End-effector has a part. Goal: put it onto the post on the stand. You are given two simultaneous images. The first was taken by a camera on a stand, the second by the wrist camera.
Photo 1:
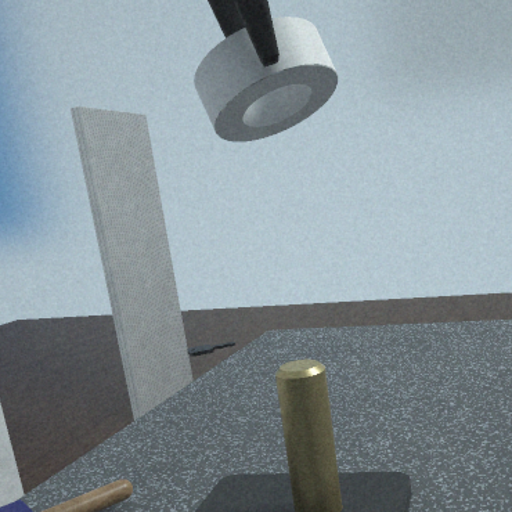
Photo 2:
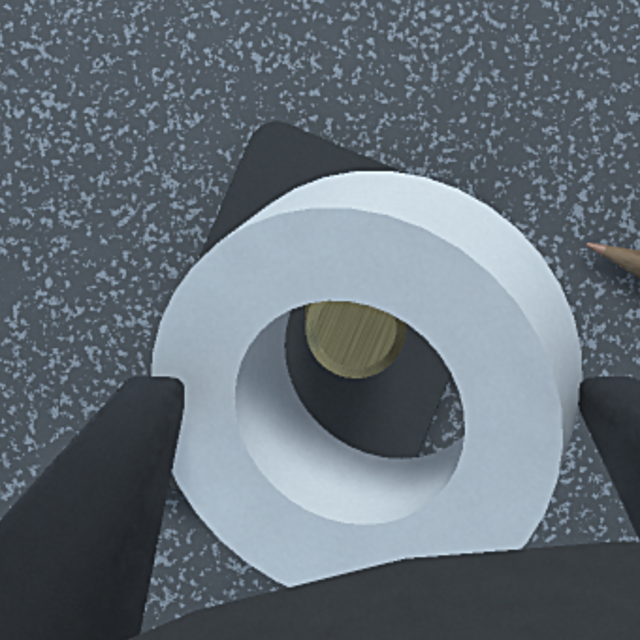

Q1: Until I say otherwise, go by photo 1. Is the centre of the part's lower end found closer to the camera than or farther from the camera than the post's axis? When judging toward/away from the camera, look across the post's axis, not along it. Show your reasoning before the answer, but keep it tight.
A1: Leading end at (277, 106), post at (299, 365)
Gap along the axis ≈ 88.9 mm
Pushed straight on, it lands at (310, 363)
Its miss has a component of 0.5 px farther from the camera
Scale that way ≈ 0.76 px/mm
Offset = 0.5 / 0.76 = 0.7 mm
Answer: Farther

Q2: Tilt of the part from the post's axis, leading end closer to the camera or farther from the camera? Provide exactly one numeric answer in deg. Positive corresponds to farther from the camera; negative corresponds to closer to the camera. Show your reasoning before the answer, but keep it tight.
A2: If it were straight, the part would be seen about 97° from end-on
It's seen about 113° from end-on
Its rear end leans 113 - 97 = 16° farther from the camera, so its leading end points closer to the camera
Answer: -16

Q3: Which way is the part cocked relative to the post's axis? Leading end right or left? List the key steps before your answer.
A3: Leading end at (277, 106)
10 mm back along its center line: (265, 79)
If it were straight, that would be at (273, 74)
The difference has a component of 9.0 px left
At about 3.06 px/mm, that's 9.0 / 3.06 = 2.9 mm
Its rear end leans asin(2.9 / 10) = 17° that way, so its leading end points right
Answer: Right
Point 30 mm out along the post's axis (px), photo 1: (288, 283)
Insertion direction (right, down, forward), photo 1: [0.11, 0.96, 0.24]
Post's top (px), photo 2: (356, 328)
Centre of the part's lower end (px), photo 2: (386, 358)
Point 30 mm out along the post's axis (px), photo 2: (364, 344)
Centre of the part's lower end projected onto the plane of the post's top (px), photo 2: (355, 305)
